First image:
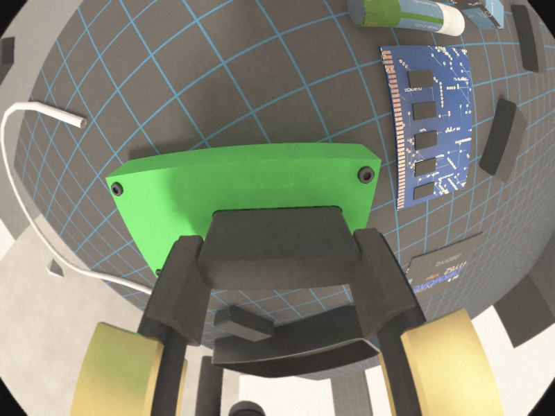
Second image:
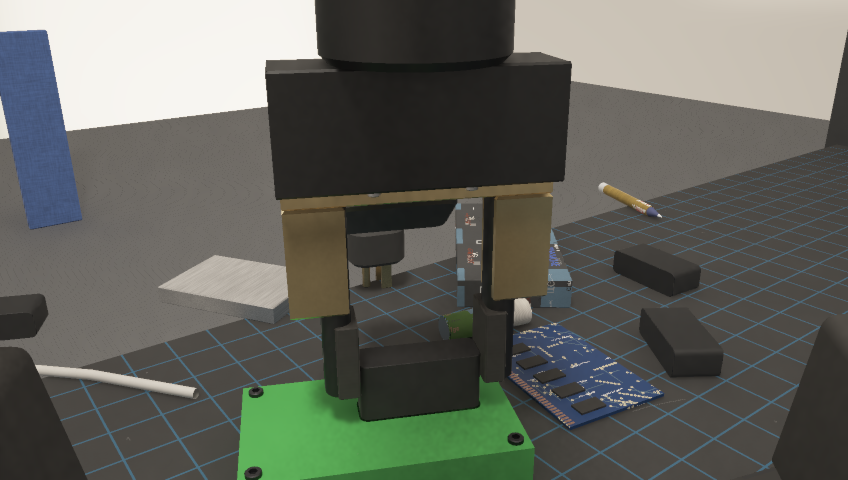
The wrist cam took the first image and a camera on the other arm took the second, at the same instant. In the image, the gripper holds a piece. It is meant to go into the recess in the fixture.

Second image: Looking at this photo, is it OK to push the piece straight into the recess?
Yes. It's lined up and straight, so guide it straight in.
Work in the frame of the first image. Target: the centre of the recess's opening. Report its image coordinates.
[277, 225]
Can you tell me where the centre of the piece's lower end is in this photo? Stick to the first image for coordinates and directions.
[277, 225]
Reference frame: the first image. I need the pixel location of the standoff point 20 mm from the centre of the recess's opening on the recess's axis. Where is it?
[279, 266]
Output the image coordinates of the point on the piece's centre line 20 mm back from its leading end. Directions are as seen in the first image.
[279, 267]
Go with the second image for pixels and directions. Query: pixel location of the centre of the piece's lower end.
[418, 403]
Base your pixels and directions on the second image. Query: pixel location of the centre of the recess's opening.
[418, 403]
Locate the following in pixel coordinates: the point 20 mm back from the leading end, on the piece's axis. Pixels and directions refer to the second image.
[418, 360]
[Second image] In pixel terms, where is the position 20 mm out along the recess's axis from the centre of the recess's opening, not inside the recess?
[418, 360]
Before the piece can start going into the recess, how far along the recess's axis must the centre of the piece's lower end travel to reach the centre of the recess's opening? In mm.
0.1 mm
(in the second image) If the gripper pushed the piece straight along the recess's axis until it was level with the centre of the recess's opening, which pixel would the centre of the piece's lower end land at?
[418, 403]
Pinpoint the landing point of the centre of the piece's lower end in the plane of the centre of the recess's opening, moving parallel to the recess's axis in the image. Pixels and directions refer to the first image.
[277, 225]
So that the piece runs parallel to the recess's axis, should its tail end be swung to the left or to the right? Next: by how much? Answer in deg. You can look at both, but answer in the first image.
0°
